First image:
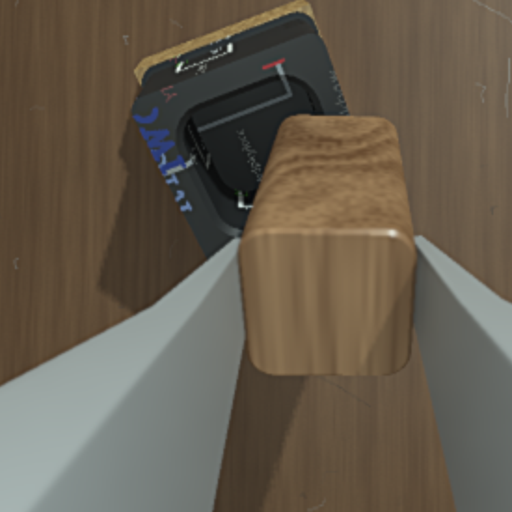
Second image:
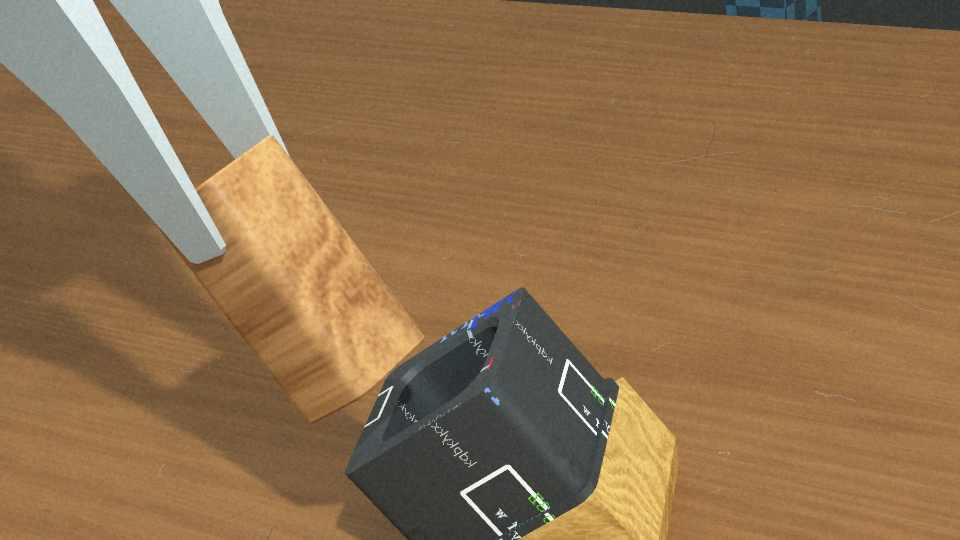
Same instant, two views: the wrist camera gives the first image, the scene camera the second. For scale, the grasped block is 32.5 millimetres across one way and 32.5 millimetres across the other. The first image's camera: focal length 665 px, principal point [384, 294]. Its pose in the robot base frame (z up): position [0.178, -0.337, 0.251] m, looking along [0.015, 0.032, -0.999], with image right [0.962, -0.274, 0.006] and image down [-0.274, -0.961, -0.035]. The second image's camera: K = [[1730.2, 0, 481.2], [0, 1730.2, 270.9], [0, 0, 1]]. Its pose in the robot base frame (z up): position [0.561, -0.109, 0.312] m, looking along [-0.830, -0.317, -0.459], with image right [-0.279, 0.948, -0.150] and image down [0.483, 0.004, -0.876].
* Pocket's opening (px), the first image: [264, 160]
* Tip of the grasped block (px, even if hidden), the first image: [338, 173]
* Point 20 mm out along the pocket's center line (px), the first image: [266, 181]
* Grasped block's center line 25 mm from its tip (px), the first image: [335, 208]
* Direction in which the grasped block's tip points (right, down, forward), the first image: [-0.03, -0.51, 0.86]
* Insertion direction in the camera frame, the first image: [-0.20, -0.46, 0.87]
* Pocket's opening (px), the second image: [436, 378]
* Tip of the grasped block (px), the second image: [367, 381]
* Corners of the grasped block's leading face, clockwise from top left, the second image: [305, 427], [368, 369], [429, 335], [367, 395]
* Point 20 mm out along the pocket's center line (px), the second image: [392, 330]
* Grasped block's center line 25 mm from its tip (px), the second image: [314, 311]
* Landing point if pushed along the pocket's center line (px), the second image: [406, 424]
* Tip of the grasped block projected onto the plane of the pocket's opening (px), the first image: [330, 156]
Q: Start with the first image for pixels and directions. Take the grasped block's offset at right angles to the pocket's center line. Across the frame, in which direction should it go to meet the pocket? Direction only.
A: left
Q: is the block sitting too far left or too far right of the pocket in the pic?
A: too far right
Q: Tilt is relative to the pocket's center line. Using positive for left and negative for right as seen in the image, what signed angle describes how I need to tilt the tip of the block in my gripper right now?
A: 10°
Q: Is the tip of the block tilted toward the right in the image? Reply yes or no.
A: yes
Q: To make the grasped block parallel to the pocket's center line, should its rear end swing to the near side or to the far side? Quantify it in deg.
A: 1° to the near side
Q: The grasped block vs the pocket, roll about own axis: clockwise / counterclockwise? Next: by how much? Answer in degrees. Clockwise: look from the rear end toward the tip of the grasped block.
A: 20° clockwise
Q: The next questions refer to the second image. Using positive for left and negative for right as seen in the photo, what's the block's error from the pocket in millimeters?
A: +15.1 mm
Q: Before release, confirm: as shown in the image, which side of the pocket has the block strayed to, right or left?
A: Left
